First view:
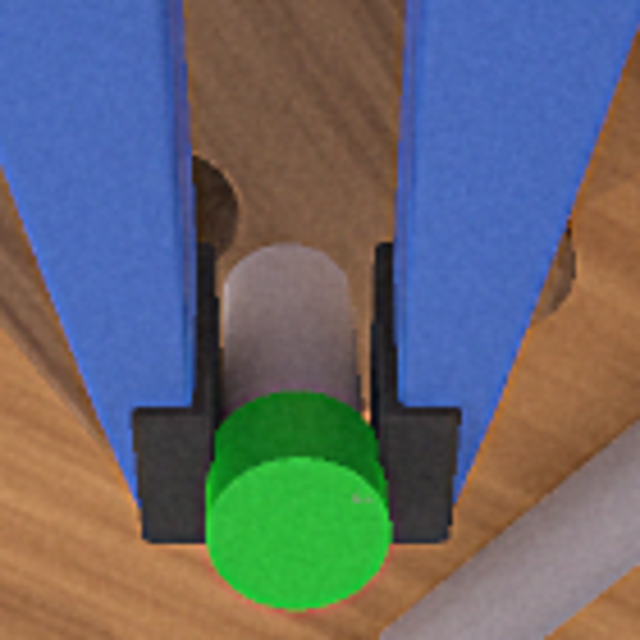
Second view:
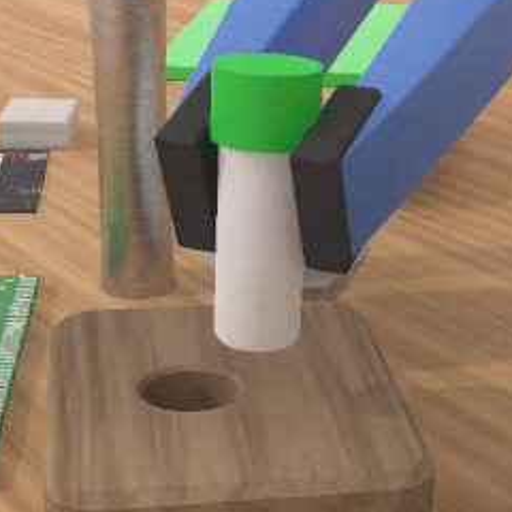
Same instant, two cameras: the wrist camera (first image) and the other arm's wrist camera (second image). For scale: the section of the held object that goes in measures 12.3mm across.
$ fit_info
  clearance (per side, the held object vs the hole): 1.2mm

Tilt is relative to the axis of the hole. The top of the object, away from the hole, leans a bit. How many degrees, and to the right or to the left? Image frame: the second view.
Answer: 2.3° to the right
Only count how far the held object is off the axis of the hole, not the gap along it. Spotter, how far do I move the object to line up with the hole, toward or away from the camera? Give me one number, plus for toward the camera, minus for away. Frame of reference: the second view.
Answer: -7 mm
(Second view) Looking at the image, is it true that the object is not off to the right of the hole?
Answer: No
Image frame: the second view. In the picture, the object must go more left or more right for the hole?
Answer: More left
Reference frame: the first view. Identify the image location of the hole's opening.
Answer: [164, 218]
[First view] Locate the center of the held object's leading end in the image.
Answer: [286, 297]
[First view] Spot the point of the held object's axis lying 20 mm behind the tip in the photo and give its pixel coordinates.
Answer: [292, 409]
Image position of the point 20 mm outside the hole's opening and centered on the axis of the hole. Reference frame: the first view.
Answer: [154, 327]
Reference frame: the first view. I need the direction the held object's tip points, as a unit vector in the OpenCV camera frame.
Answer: [-0.03, -0.53, 0.85]
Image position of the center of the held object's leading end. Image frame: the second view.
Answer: [256, 336]
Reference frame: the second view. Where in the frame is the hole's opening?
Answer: [190, 387]
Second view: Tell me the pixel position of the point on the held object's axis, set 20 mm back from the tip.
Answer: [262, 202]
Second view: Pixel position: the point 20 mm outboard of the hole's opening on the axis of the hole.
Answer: [187, 263]
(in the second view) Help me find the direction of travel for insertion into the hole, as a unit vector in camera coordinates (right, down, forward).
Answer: [-0.02, 0.90, 0.43]
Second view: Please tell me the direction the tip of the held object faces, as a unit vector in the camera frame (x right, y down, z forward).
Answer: [-0.06, 0.91, 0.40]
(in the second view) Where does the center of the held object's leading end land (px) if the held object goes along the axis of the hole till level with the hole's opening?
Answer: [256, 407]
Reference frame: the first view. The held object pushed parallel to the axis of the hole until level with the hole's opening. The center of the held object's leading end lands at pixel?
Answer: [286, 236]
